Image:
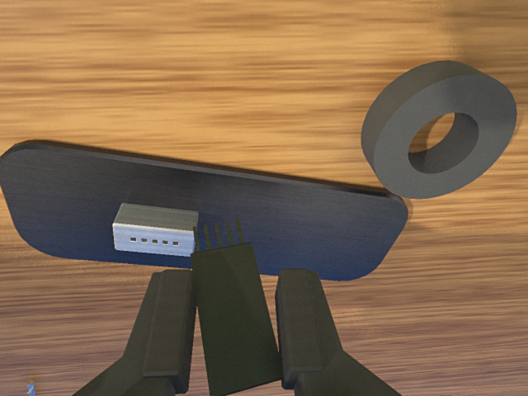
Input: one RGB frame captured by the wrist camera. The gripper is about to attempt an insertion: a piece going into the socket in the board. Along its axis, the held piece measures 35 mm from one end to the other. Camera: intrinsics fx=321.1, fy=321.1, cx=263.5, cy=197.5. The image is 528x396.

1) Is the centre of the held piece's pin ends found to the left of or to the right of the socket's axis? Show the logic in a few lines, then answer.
Tip at (216, 223), socket at (154, 241)
Gap along the axis ≈ 1.4 mm
Pushed straight in, it lands at (216, 219)
Its miss has a component of 56.8 px to the right
Scale that way ≈ 4.2 px/mm
Offset = 56.8 / 4.2 = 13.5 mm
Final answer: Right
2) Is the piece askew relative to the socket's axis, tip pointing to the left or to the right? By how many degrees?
Left, 16 degrees
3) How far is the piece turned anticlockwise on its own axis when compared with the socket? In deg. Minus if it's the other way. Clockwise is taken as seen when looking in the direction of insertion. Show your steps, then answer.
Across its tip, its midline runs from (192, 227) to (238, 219)
Matched to the socket, that would run from (192, 225) to (238, 221)
So it's rolled about 9° anticlockwise
Final answer: 9
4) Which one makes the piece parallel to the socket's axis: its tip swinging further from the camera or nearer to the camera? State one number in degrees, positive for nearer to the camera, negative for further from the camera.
-18
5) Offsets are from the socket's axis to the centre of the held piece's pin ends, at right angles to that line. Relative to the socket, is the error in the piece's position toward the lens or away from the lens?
Toward the lens
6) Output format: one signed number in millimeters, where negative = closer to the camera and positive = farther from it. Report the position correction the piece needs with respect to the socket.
10.5
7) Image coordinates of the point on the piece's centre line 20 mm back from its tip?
(232, 309)
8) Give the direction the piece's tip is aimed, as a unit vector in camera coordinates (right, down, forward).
[-0.24, -0.84, 0.49]
